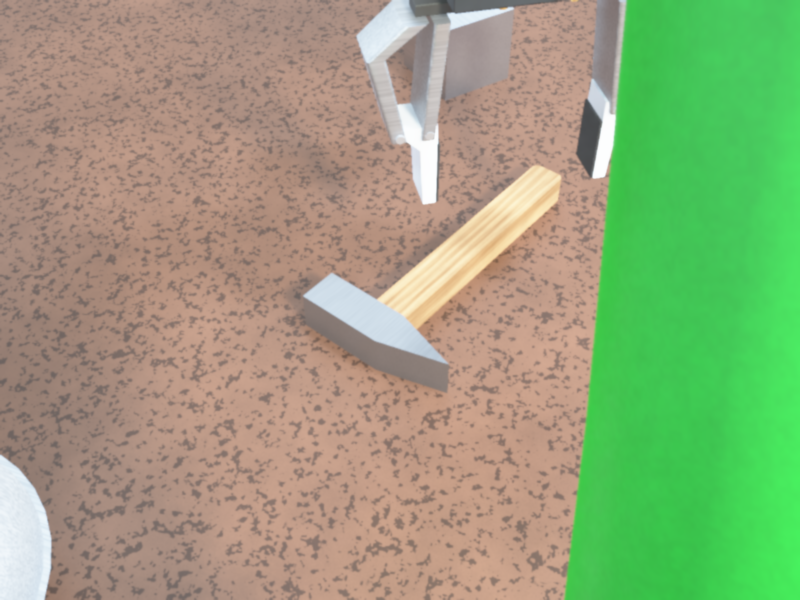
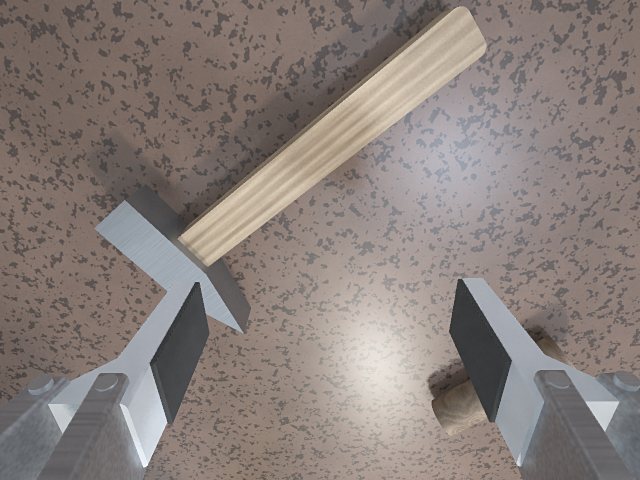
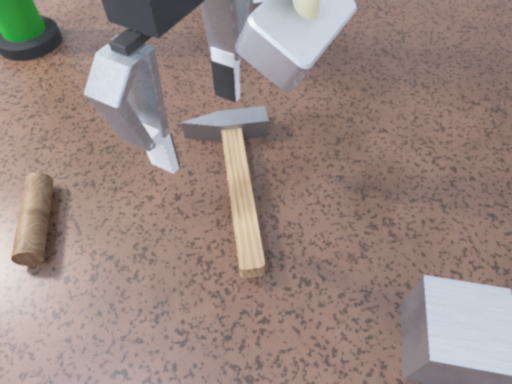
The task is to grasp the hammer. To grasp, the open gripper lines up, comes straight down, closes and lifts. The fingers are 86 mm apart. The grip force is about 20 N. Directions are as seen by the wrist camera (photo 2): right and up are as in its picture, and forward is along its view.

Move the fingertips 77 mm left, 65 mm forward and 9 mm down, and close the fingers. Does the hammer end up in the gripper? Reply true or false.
false
